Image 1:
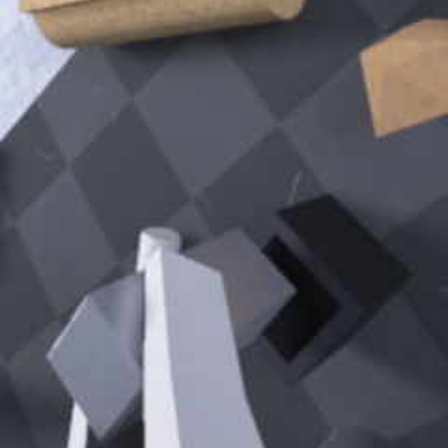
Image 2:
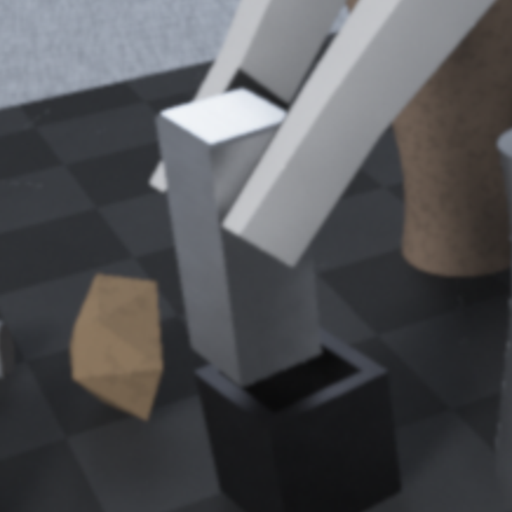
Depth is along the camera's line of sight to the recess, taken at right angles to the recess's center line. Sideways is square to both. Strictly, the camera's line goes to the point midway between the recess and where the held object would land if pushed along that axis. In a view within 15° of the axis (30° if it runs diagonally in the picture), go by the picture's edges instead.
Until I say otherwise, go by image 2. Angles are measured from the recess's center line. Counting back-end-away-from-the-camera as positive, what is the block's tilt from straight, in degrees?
-2 degrees
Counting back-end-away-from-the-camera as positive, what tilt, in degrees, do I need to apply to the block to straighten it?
2 degrees
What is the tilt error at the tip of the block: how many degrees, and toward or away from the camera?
2° away from the camera
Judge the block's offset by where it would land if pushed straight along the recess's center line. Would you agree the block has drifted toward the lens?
Yes
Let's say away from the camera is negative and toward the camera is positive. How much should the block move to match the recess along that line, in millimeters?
-3 mm
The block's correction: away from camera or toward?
Away from the camera.
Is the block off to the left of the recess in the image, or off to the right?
It's off to the left.
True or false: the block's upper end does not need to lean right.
true
